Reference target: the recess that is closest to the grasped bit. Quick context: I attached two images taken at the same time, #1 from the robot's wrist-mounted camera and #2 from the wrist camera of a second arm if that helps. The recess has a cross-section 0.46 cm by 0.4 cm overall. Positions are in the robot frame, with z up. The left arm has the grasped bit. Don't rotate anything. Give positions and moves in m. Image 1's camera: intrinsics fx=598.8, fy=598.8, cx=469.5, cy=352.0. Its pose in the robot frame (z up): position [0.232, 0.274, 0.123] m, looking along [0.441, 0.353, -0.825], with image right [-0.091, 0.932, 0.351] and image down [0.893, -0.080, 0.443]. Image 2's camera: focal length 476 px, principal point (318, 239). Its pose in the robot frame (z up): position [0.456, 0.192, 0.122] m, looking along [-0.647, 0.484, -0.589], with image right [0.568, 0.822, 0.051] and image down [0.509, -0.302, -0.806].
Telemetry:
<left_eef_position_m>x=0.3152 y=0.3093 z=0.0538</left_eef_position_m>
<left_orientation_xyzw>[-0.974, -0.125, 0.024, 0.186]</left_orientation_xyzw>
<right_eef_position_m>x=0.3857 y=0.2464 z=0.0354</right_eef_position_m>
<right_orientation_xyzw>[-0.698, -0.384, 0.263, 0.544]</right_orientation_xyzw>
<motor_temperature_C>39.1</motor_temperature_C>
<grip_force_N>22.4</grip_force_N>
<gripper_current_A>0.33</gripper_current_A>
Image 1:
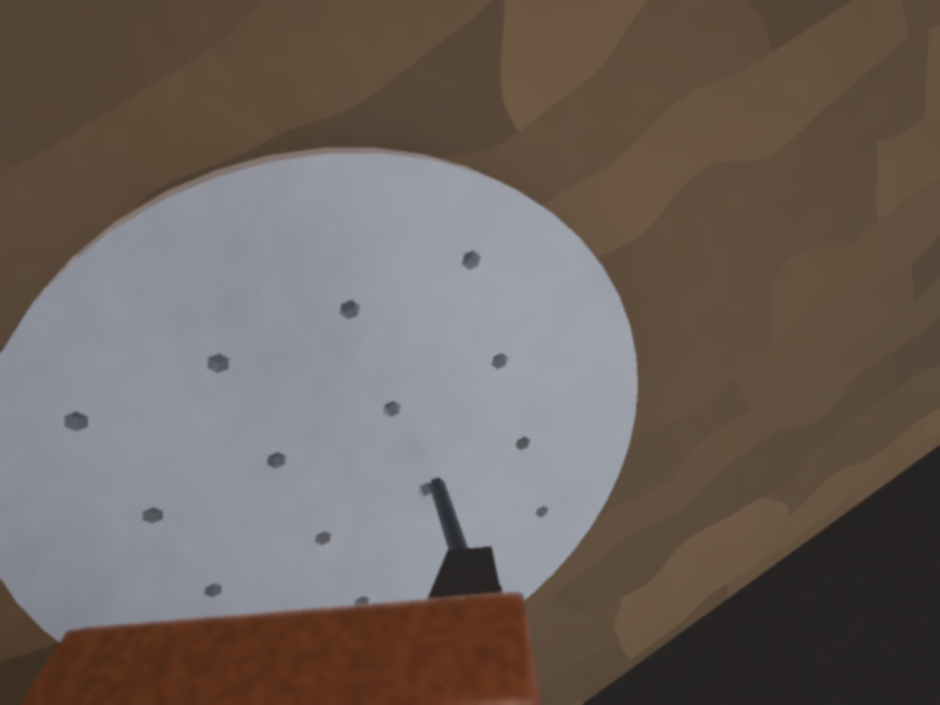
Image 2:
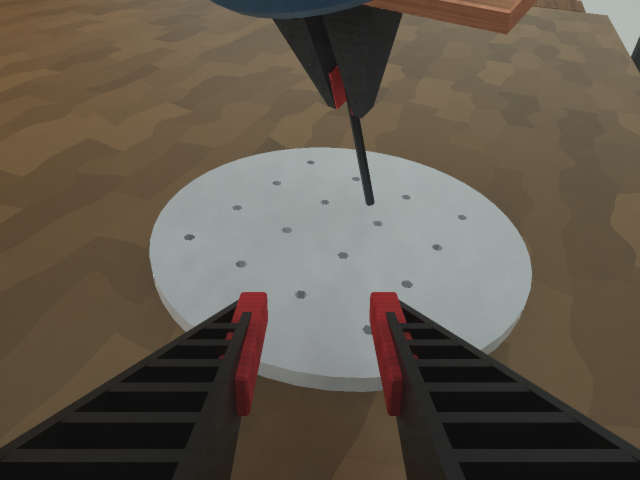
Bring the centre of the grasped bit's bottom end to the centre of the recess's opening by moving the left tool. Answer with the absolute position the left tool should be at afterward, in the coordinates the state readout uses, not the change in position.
x=0.3218 y=0.3088 z=0.0476

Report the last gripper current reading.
0.33 A

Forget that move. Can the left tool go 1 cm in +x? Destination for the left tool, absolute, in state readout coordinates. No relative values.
x=0.3252 y=0.3093 z=0.0538
